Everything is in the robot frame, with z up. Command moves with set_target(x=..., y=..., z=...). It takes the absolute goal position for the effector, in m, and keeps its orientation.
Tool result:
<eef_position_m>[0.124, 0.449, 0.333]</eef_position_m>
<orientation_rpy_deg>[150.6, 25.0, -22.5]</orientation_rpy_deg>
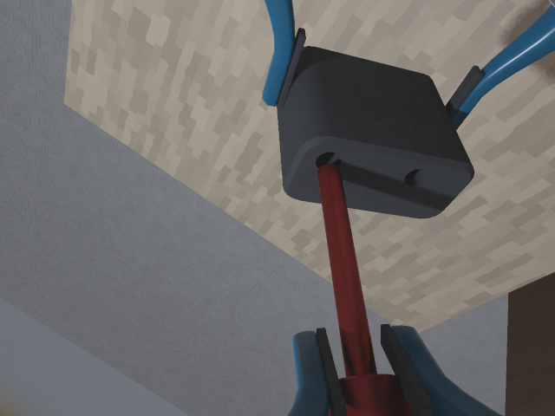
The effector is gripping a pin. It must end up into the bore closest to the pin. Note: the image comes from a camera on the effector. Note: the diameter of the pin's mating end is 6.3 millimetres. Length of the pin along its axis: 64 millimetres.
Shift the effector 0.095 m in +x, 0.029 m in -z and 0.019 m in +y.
set_target(x=0.219, y=0.468, z=0.304)
